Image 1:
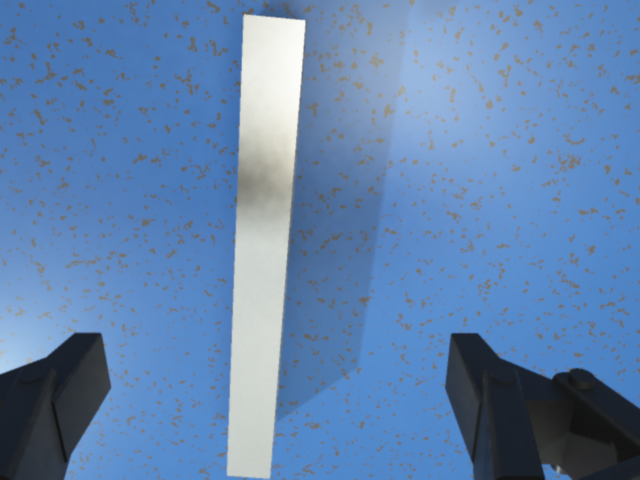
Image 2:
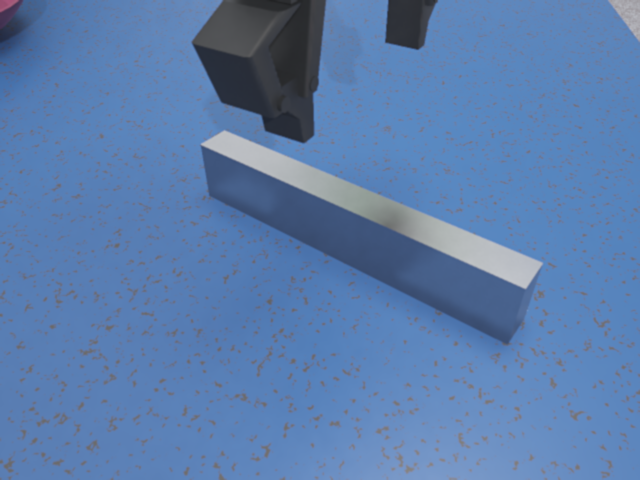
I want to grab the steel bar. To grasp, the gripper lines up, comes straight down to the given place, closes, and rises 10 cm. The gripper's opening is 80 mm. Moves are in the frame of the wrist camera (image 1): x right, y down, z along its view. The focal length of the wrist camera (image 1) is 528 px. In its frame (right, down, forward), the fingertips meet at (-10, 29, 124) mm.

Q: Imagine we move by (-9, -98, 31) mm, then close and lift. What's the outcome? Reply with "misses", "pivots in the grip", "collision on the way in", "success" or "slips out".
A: pivots in the grip

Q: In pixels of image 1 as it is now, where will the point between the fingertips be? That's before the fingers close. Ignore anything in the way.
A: (256, 1)

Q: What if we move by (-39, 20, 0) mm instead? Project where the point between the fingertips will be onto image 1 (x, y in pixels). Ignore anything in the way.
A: (109, 446)

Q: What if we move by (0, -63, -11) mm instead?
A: (273, 79)
